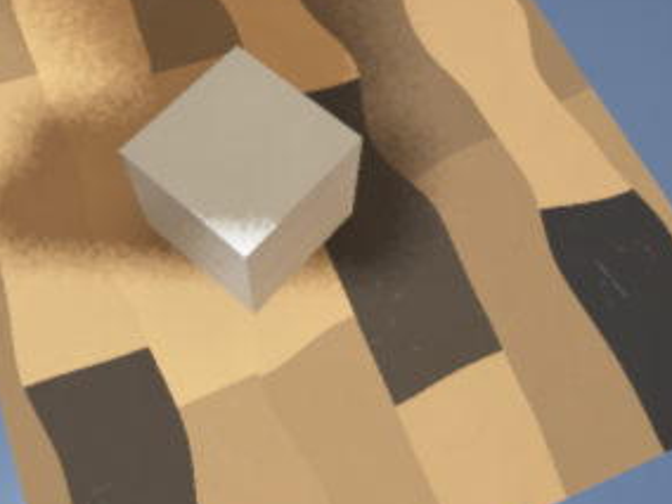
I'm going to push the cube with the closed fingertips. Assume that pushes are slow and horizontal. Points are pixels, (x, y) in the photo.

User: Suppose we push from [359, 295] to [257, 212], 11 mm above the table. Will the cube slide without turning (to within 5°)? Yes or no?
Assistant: Yes
